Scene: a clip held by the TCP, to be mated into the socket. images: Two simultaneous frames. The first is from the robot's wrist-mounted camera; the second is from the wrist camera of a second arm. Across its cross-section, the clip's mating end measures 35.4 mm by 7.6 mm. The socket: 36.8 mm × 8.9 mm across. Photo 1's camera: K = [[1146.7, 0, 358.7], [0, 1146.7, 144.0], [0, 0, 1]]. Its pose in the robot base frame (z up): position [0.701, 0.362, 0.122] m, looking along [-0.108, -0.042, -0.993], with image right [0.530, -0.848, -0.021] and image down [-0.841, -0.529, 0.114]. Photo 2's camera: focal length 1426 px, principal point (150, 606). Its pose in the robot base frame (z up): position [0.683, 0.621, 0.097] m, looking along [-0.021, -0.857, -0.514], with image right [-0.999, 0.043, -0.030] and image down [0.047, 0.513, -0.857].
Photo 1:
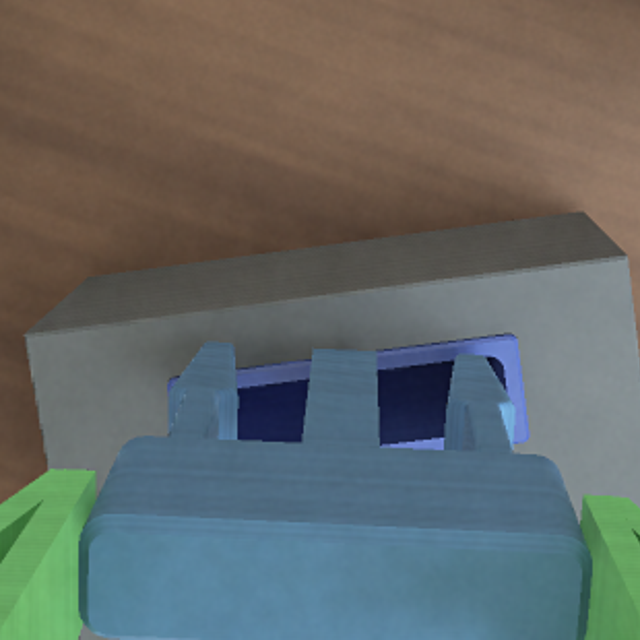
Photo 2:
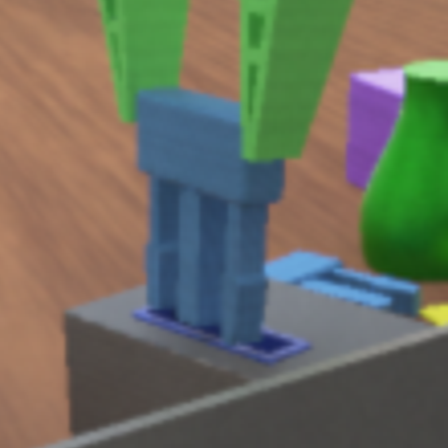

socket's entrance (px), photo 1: (347, 411)
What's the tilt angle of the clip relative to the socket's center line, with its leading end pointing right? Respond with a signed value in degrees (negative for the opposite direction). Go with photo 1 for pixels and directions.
-1.5
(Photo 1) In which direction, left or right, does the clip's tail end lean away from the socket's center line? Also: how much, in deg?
right, 1.5°
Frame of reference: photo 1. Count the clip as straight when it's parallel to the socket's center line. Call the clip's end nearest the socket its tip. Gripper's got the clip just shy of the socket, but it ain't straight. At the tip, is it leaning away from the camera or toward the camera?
Toward
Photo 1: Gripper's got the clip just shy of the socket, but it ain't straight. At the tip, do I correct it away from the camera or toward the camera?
Away
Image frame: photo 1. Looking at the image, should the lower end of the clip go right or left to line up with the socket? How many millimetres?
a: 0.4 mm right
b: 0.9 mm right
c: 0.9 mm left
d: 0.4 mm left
b
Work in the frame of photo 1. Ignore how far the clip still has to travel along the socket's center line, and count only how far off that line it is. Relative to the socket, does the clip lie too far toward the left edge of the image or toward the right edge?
It lies too far toward the left edge.
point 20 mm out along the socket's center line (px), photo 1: (341, 482)
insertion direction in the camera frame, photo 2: [0.03, 0.86, 0.51]
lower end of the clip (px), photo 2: (202, 322)
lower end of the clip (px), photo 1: (343, 380)
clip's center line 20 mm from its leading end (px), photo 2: (205, 223)
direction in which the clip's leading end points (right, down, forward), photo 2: [-0.01, 0.88, 0.47]
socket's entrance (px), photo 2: (218, 327)
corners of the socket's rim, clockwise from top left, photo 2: (142, 311), (173, 301), (299, 343), (268, 355)
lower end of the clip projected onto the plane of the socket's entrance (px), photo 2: (202, 332)
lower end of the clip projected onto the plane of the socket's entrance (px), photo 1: (343, 374)
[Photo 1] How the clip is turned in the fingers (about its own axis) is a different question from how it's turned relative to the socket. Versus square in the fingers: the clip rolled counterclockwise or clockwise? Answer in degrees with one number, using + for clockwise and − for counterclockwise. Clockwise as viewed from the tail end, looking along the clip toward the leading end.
0.0
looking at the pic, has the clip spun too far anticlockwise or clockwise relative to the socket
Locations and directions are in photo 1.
clockwise
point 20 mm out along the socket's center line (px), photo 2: (218, 230)
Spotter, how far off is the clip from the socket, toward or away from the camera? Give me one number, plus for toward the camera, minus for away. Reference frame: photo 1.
+4.4 mm
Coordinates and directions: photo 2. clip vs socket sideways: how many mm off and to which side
3.3 mm, left
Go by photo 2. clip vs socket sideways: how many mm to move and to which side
3.3 mm, right
